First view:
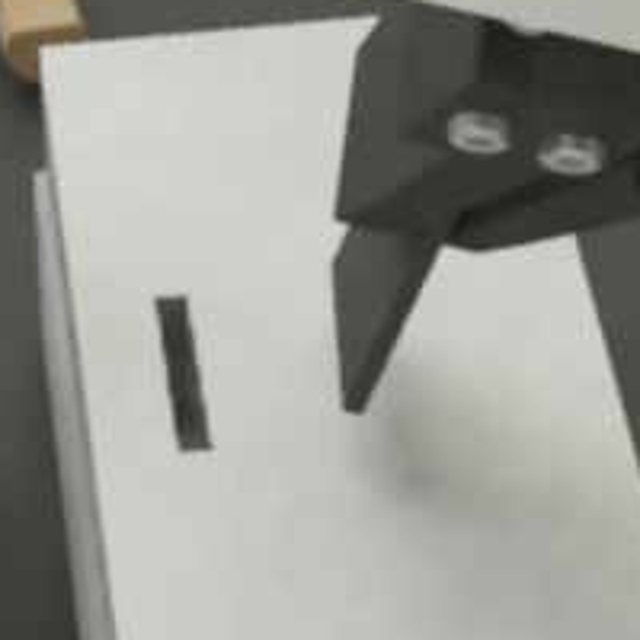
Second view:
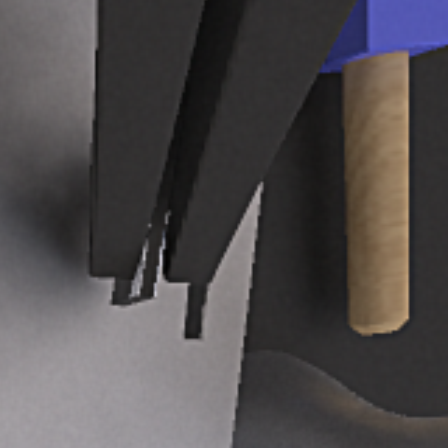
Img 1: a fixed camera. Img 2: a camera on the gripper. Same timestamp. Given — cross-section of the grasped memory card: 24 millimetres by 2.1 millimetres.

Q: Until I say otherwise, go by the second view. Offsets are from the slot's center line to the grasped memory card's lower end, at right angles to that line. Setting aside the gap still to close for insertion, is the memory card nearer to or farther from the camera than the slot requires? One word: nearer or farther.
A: nearer
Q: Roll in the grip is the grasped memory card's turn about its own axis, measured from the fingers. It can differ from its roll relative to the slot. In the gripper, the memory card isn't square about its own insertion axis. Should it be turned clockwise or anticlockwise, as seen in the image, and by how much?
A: anticlockwise, 5°
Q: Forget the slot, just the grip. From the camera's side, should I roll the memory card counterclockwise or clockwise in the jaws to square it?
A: counterclockwise
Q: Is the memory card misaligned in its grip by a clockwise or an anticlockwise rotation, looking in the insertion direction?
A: Clockwise
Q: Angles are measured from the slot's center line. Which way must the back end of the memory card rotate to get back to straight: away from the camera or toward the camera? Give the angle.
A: Away from the camera, 21°
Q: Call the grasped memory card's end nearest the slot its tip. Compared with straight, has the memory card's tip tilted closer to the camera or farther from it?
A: Farther from the camera.
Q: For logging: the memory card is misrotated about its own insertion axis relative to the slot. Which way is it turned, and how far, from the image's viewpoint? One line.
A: clockwise 5 degrees
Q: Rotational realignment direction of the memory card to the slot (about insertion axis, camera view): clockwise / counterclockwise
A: counterclockwise
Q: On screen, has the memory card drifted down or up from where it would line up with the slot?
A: Up
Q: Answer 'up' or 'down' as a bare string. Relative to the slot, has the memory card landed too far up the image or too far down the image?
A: up
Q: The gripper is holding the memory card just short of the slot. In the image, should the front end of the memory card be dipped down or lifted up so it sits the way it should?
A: up
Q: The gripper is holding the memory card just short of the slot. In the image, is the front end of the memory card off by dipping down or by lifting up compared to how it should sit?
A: down
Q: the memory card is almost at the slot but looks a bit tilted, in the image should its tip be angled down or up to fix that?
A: its tip should be angled up.
